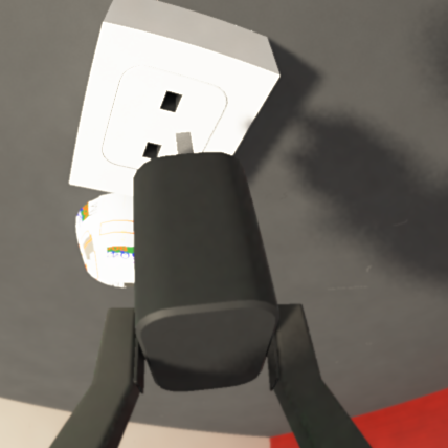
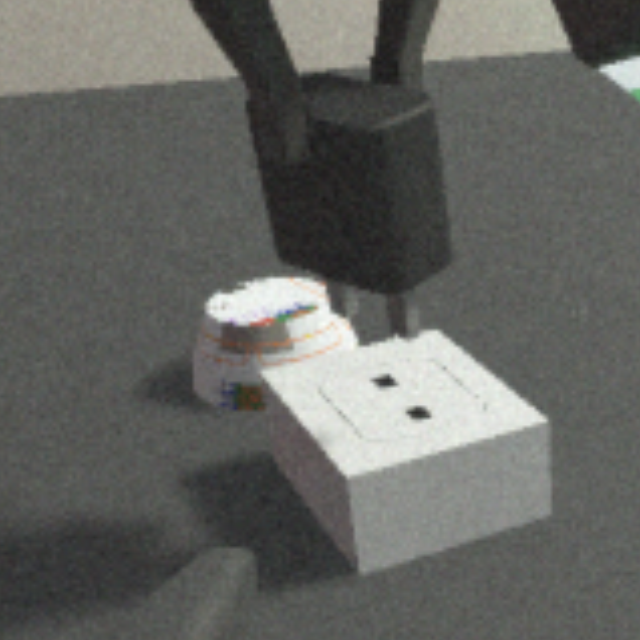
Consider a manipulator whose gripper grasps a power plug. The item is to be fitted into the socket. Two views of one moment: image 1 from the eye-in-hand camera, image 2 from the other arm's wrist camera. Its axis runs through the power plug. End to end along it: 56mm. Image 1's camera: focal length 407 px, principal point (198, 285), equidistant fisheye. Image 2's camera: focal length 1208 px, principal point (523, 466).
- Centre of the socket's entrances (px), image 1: (160, 127)
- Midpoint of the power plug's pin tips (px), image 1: (185, 170)
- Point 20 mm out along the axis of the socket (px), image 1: (157, 168)
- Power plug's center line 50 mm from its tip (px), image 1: (205, 331)
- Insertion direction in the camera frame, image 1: [-0.01, -0.87, 0.50]
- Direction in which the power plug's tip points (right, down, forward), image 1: [-0.10, -0.84, 0.53]
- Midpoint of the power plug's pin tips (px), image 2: (375, 324)
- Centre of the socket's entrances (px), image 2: (401, 397)
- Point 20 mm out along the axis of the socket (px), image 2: (393, 326)
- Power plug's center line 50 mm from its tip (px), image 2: (342, 126)
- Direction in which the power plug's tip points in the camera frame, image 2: [0.08, 0.82, 0.57]
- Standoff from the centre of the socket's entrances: 24.1 mm
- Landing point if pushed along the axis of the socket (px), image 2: (384, 411)
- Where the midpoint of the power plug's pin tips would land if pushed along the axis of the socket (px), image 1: (186, 120)
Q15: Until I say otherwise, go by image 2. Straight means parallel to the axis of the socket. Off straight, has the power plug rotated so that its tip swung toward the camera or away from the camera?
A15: Away from the camera
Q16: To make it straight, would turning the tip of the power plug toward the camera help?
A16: Yes
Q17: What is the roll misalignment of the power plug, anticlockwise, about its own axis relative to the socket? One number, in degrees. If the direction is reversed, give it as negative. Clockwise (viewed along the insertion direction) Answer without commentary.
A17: +22
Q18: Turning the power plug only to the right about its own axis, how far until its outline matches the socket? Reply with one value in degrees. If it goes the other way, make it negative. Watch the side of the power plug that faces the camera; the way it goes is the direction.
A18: -22
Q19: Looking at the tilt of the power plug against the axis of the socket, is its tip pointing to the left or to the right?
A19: Right
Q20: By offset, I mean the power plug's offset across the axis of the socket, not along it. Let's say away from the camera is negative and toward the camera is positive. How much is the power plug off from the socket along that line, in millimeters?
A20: +7.5 mm
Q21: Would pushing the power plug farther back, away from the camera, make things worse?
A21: No
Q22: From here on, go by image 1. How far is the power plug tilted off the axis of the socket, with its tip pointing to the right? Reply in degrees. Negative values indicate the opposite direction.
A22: -5
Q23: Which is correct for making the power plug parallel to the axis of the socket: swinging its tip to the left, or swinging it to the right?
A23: Right
